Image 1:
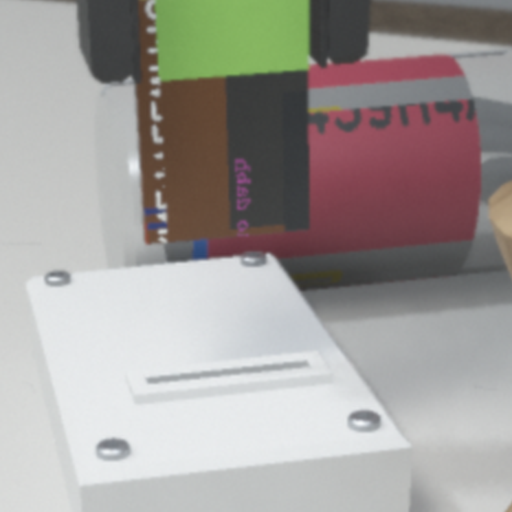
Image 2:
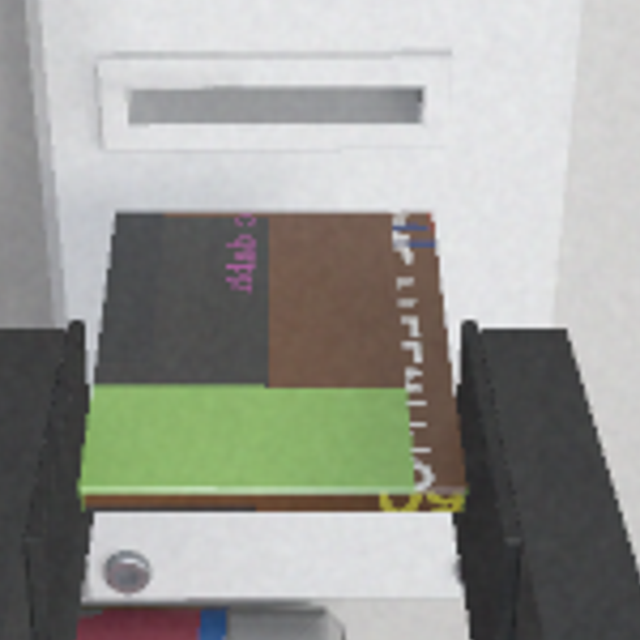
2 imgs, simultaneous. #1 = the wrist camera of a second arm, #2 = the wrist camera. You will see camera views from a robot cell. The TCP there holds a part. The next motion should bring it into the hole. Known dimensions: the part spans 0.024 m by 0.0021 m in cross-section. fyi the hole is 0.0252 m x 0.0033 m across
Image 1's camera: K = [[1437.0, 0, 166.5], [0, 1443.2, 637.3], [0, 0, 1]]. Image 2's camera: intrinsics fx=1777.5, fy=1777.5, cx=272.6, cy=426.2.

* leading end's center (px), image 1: [226, 236]
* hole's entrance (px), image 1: [229, 370]
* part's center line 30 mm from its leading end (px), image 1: [219, 9]
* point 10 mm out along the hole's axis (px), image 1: [227, 306]
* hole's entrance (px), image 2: [274, 107]
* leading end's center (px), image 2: [273, 221]
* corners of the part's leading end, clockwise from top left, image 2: [115, 209], [432, 209], [431, 232], [117, 232]
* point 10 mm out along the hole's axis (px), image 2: [274, 160]
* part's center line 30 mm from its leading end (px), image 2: [272, 481]
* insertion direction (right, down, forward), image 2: [0.00, -0.57, 0.82]
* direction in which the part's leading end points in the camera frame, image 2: [0.00, -0.64, 0.77]
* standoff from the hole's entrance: 20.6 mm
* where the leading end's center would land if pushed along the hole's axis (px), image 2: [274, 106]
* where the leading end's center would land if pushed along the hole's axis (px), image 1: [229, 370]

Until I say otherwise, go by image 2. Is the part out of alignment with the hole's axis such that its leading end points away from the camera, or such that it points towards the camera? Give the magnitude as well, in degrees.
towards, 5 degrees

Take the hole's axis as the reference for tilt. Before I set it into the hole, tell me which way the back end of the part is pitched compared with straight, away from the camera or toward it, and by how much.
Away from the camera by 5°

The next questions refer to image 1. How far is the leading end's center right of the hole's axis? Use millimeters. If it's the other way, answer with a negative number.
0.0

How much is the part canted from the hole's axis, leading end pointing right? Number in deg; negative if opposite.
1

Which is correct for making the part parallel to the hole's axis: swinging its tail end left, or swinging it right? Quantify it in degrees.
right, 1 degree
